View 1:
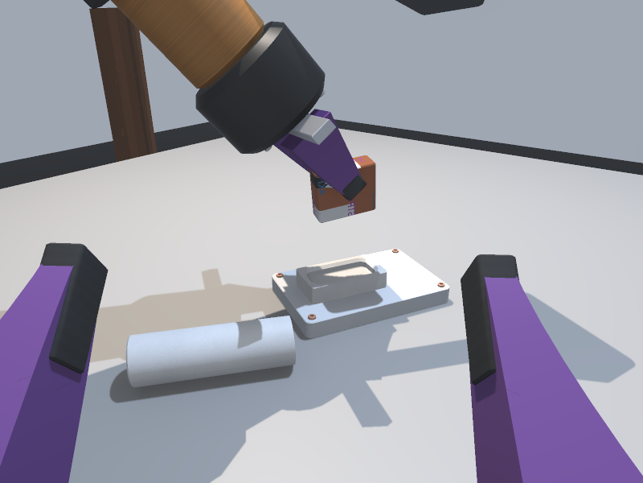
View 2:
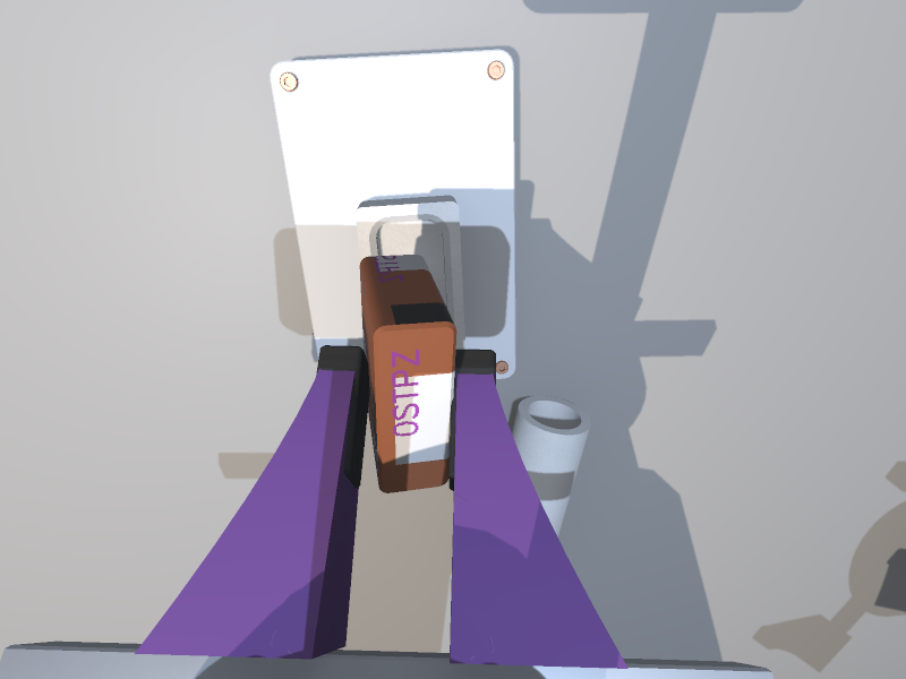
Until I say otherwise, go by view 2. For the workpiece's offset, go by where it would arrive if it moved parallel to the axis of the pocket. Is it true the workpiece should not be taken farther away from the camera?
No

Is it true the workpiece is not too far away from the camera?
Yes

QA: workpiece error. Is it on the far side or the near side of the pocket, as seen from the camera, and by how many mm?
Near side, 4 mm

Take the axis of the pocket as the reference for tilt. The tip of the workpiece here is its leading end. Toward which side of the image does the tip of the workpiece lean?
Left

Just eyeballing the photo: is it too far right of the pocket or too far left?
It's too far left.

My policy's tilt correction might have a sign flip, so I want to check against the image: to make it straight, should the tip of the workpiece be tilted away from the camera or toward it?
The tip should be tilted away from the camera.

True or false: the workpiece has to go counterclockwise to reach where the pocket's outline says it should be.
True.
